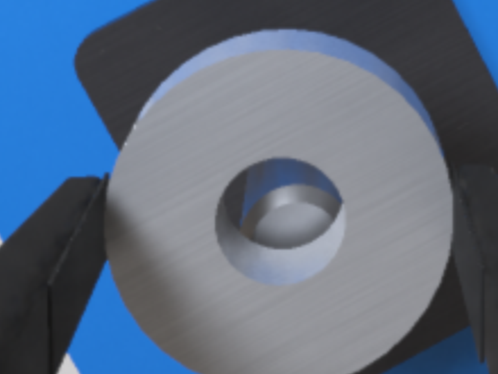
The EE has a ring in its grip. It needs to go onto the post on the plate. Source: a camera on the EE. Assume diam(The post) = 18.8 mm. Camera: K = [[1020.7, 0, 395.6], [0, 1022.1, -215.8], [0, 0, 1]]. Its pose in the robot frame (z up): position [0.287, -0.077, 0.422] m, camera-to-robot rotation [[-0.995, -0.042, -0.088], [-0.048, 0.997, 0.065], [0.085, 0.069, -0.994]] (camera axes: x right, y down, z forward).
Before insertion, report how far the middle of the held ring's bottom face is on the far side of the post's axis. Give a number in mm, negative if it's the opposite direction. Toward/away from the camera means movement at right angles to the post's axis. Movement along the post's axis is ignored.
-10.5

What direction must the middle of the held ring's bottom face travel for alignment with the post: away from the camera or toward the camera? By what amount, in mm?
10.5 mm away

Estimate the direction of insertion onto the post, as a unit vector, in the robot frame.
[0.00, 0.00, -1.00]

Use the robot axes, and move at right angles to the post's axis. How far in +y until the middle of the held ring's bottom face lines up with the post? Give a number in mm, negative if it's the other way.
10.4

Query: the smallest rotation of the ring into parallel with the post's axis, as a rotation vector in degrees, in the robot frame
[-2, -1, 0]

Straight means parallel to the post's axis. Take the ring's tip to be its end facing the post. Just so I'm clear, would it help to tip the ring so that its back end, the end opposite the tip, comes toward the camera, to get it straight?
No

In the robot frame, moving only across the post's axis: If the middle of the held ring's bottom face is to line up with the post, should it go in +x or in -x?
-x

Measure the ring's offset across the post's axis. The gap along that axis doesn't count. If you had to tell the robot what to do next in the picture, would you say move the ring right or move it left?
I'd say move it right.

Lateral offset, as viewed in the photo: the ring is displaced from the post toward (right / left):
Left

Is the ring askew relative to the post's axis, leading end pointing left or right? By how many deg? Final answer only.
1° right
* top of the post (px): (296, 246)
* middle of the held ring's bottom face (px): (283, 189)
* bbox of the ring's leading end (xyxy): [119, 30, 444, 347]
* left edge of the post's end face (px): (250, 246)
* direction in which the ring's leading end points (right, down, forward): [-0.06, -0.04, 1.00]
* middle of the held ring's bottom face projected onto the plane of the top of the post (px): (284, 183)
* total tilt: 2°
